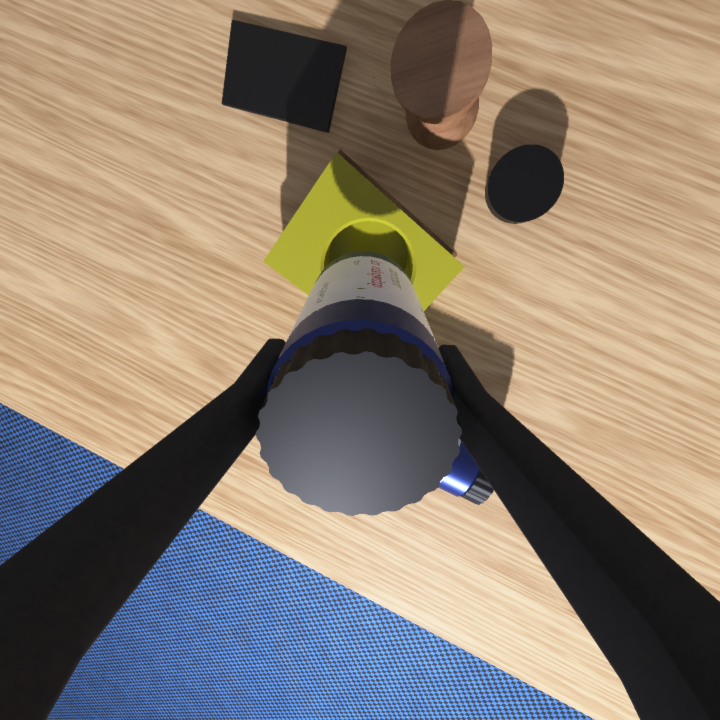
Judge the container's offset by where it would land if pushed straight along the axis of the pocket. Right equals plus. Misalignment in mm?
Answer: -2.1 mm
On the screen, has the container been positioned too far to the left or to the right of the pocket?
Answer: It has been positioned too far to the left.
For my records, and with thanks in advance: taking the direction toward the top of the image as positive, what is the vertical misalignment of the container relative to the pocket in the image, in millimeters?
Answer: -6.1 mm
